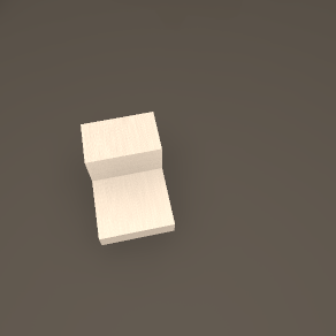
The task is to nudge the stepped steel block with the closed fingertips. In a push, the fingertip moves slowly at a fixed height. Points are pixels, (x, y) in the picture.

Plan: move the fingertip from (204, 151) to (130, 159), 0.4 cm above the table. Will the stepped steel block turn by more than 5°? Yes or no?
Yes
